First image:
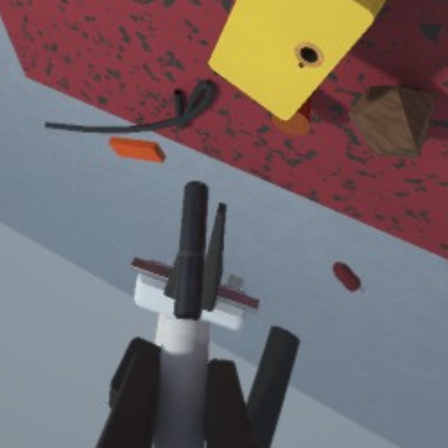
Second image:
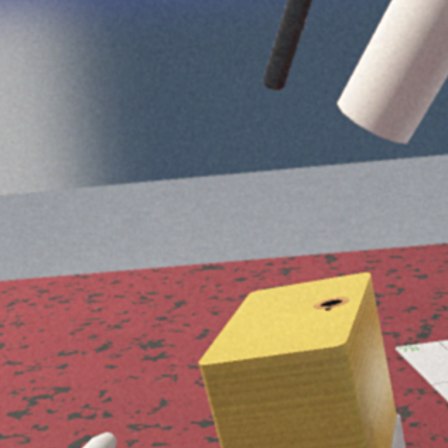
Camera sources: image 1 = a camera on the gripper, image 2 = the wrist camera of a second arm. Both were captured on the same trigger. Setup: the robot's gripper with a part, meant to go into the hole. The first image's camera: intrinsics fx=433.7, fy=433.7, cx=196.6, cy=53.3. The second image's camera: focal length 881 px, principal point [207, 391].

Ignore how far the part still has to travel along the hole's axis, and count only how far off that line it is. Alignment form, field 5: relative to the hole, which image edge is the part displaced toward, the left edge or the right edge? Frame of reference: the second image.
Left edge

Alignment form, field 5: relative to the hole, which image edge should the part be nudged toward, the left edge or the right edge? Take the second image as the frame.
Right edge

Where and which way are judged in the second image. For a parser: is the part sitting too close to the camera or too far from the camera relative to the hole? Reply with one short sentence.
It is too far from the camera.

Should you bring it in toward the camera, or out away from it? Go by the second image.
In toward the camera

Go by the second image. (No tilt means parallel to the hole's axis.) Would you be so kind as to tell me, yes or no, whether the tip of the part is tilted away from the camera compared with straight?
Yes

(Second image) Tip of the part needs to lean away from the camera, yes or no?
No

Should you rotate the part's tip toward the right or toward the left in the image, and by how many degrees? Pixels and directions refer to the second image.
Toward the right, 30°

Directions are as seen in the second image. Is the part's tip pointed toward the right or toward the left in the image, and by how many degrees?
Toward the left, 30°
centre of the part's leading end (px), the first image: [196, 183]
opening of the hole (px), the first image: [308, 54]
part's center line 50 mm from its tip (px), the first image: [178, 440]
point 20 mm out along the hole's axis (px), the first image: [283, 91]
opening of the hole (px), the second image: [331, 303]
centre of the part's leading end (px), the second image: [272, 87]
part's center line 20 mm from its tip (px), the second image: [296, 12]
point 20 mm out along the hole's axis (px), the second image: [318, 237]
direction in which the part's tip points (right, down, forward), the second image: [-0.27, 0.80, 0.53]
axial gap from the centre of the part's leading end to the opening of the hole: 62.9 mm
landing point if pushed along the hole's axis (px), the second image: [317, 304]
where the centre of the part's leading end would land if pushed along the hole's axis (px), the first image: [299, 46]
